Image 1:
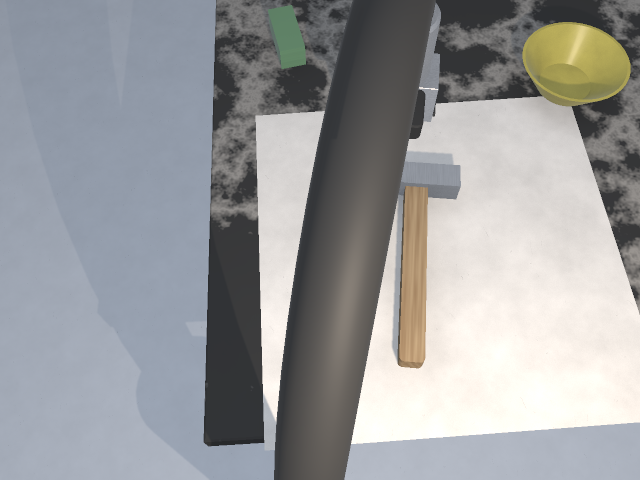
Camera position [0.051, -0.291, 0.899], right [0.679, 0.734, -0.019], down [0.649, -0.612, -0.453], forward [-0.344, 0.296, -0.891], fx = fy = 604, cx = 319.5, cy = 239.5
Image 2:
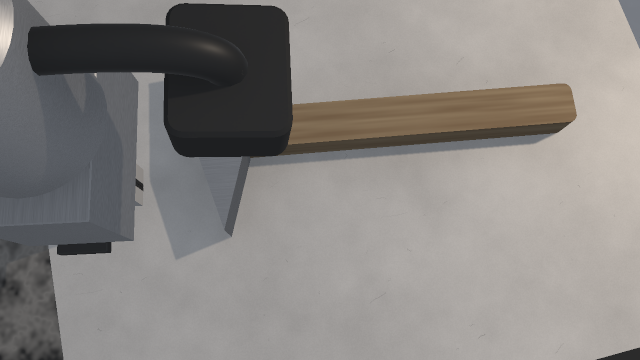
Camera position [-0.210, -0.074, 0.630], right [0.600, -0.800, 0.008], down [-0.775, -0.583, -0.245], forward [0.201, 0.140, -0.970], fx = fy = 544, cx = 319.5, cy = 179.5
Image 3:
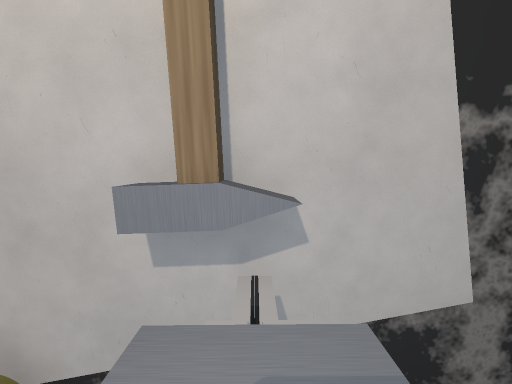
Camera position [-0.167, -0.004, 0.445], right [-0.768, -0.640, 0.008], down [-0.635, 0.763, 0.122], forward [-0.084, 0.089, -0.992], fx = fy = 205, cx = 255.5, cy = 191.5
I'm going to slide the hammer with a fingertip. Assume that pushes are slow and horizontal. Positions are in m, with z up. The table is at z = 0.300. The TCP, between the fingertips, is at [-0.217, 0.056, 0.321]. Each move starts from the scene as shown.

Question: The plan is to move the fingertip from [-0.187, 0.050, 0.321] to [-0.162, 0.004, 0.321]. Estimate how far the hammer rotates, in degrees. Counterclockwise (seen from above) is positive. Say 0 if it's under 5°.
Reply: 29

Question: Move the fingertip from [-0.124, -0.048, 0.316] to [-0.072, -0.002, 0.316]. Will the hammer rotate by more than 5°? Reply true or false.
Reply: true

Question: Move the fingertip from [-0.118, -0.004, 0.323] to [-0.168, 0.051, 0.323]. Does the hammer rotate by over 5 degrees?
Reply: No

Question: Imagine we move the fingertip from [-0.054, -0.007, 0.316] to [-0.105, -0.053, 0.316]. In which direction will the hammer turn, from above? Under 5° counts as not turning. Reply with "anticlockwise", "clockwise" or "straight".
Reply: clockwise

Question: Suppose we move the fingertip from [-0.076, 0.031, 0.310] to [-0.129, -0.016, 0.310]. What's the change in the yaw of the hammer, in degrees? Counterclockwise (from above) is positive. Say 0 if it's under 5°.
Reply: -33

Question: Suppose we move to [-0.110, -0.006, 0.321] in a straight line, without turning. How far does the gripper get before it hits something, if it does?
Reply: About 0.034 m

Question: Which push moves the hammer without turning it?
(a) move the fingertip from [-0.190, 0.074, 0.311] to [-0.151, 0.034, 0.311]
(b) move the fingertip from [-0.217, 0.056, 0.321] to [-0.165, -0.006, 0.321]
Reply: (a)

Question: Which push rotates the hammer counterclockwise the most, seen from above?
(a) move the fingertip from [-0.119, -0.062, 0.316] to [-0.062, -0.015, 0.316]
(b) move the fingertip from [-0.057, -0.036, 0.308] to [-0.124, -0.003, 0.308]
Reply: (a)

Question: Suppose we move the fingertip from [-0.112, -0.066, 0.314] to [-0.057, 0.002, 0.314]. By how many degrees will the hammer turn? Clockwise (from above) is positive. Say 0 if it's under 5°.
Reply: -42
